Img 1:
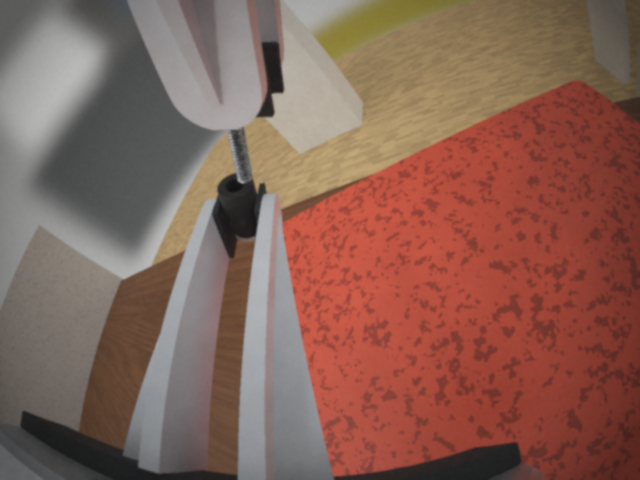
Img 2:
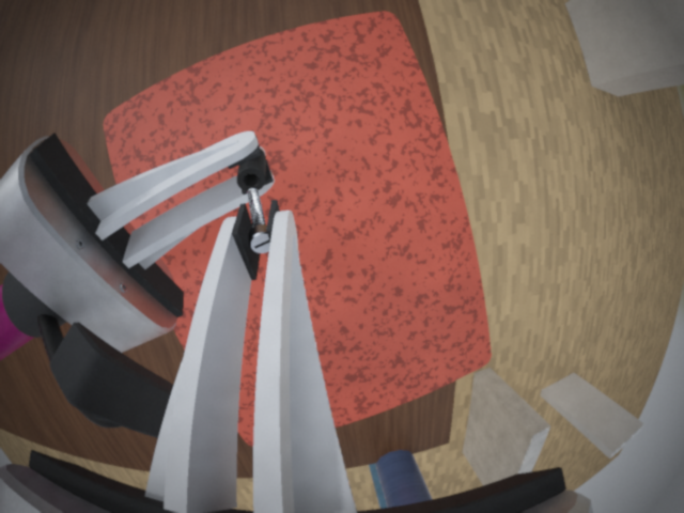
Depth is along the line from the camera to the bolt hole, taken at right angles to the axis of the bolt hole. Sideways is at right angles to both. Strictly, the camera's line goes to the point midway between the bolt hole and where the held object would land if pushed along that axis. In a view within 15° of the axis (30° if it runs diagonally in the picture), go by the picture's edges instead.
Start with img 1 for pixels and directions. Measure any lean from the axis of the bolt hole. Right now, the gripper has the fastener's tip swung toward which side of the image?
Left

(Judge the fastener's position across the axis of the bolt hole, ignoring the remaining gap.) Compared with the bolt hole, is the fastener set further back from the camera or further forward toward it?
Further forward

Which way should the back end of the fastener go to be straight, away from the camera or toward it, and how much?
Toward the camera, 6.8 degrees.

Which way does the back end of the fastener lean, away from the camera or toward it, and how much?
Away from the camera, 6.8 degrees.

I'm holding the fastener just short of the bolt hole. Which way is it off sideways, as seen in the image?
Right.

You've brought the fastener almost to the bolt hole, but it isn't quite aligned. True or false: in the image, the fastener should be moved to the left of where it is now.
True
